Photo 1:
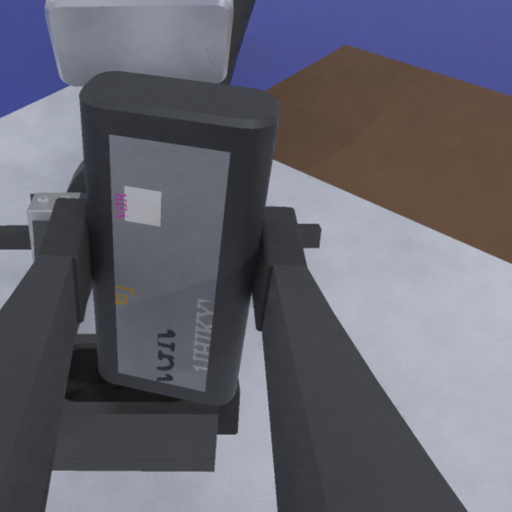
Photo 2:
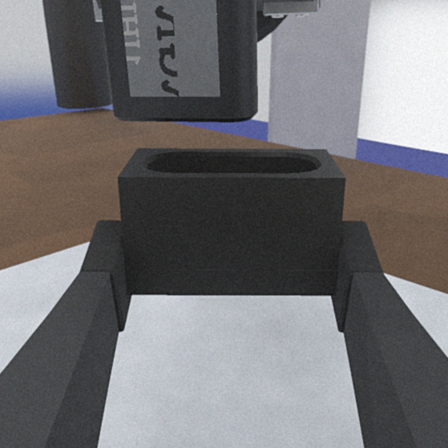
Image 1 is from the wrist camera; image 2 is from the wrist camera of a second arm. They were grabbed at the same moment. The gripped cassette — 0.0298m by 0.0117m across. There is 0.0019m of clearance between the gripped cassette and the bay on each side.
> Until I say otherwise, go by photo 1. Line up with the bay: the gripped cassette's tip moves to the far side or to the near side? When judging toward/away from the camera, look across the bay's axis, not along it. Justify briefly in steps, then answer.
Photo 1: tip at (167, 375), bay at (126, 371)
Photo 2: tip at (185, 117), bay at (231, 161)
Let g be the gap along the axis, d the offset away from photo 1's camera, and s the offset to the right in photo 1
s ≈ 9.0 mm
In photo 1 it looks -1.6 mm out along the axis: 0.62 g + 0.79 d - 0.04 s = -1.6
In photo 2 it looks 9.0 mm out along the axis: 0.97 g - 0.24 d - 0.02 s = 9.0
Solving: g = 7.6 mm, d = -7.5 mm
Final answer: Far side
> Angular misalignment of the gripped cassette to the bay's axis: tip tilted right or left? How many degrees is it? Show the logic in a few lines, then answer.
Tip at (167, 375)
50 mm back along its center line: (175, 181)
If it were straight, that would be at (163, 183)
The difference has a component of 11.7 px right
At about 6.15 px/mm, that's 11.7 / 6.15 = 1.9 mm
Its rear end leans asin(1.9 / 50) = 2° that way, so its tip points left
Final answer: Left, 2°
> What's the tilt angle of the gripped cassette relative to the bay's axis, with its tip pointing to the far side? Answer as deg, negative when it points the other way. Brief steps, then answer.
If it were straight, the gripped cassette would be seen about 38° from end-on
It's seen about 38° from end-on
Its rear end leans 38 - 38 = 0°
Final answer: 0
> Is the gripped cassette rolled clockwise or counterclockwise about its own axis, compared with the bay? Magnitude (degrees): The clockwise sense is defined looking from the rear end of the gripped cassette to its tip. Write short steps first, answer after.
Across its tip, its midline runs from (105, 361) to (231, 389)
Matched to the bay, that would run from (102, 373) to (232, 377)
So it's rolled about 14° clockwise
Final answer: Clockwise, 14°
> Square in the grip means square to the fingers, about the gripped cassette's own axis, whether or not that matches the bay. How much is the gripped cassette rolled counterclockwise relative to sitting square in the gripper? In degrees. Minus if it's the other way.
-12
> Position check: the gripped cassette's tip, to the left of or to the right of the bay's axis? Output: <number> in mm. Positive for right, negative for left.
9.0
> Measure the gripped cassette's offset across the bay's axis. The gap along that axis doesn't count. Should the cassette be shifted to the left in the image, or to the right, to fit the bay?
It should be shifted to the left.
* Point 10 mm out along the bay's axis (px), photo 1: (124, 343)
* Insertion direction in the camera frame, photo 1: [0.02, 0.75, 0.66]
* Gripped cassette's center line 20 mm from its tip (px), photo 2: (178, 11)
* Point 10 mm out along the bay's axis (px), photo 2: (231, 110)
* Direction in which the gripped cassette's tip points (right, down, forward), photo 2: [0.03, 0.92, 0.40]
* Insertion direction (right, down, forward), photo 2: [0.00, 0.92, 0.39]
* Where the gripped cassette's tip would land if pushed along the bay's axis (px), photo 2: (186, 153)
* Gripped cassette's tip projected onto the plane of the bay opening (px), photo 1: (167, 396)
